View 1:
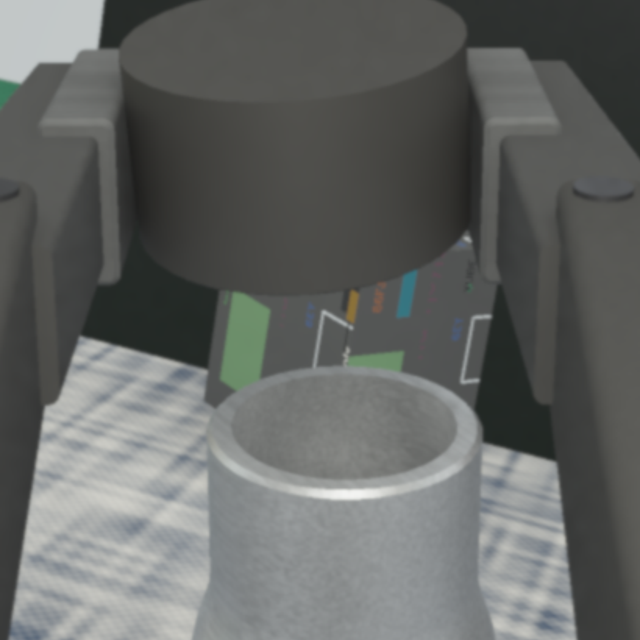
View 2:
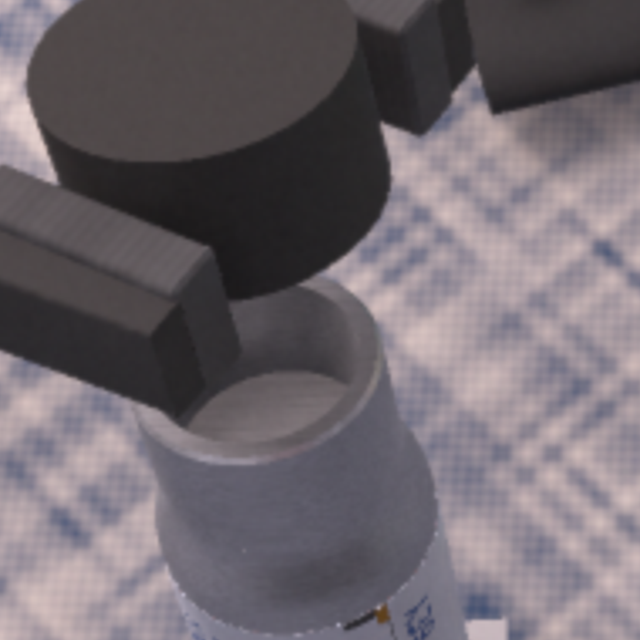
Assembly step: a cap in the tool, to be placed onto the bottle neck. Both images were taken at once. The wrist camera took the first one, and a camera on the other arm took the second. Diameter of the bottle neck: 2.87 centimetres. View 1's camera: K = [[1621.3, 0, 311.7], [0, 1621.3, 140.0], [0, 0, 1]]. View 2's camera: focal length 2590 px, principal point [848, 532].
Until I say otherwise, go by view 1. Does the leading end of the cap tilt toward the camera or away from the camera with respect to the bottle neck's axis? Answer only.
away

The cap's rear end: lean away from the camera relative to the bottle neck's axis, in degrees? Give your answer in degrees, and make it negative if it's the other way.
-5

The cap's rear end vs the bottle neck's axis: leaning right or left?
left

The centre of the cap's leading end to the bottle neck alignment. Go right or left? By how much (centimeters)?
right, 0.39 cm

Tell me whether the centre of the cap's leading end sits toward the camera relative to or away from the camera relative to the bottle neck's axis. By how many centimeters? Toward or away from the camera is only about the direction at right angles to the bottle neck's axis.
away, 0.01 cm

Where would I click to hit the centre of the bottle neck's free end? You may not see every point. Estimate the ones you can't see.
[344, 423]

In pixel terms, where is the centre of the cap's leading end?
[305, 217]

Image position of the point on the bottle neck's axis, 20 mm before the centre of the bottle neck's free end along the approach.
[344, 243]

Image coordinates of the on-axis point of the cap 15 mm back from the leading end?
[295, 77]

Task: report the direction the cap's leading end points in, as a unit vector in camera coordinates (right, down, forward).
[0.06, 0.92, 0.39]

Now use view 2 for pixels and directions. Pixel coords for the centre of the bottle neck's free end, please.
[253, 360]

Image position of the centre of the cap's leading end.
[236, 197]

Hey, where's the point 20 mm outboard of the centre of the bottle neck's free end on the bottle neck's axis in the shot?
[218, 239]

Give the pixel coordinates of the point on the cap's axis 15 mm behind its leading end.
[201, 85]

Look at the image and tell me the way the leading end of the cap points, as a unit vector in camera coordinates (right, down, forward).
[0.06, 0.66, 0.75]

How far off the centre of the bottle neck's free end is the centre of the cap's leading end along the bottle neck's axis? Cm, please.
2.28 cm

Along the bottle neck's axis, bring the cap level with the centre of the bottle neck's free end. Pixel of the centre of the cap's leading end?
[274, 336]

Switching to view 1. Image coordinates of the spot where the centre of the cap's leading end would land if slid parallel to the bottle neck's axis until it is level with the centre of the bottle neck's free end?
[306, 423]

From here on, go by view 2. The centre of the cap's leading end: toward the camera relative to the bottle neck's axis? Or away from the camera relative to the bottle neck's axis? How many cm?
away, 0.26 cm
